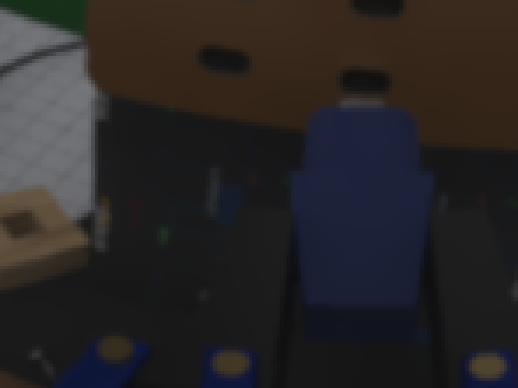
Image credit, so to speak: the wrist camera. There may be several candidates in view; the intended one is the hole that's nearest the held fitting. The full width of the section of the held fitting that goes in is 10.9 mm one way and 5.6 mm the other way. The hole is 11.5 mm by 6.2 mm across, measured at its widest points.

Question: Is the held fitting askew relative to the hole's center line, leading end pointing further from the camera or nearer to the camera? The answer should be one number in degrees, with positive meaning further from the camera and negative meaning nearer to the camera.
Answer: 0

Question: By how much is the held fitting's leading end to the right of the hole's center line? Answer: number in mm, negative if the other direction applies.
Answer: -0.5

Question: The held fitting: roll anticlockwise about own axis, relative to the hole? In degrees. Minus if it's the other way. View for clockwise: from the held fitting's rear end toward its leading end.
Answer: 7

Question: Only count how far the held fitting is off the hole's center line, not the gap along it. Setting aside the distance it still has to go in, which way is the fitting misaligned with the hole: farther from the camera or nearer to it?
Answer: Farther

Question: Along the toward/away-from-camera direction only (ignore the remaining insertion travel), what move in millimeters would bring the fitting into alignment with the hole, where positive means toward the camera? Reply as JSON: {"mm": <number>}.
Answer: {"mm": 3.0}

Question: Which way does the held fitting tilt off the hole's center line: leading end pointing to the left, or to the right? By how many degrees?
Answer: 0°

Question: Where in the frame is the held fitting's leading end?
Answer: [362, 108]

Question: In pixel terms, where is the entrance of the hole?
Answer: [365, 82]

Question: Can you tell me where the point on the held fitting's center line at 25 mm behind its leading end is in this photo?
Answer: [361, 170]

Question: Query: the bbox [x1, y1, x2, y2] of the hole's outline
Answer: [340, 70, 389, 94]

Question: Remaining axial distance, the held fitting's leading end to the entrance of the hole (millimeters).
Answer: 7.2 mm

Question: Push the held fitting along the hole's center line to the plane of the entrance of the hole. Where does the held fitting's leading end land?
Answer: [362, 92]
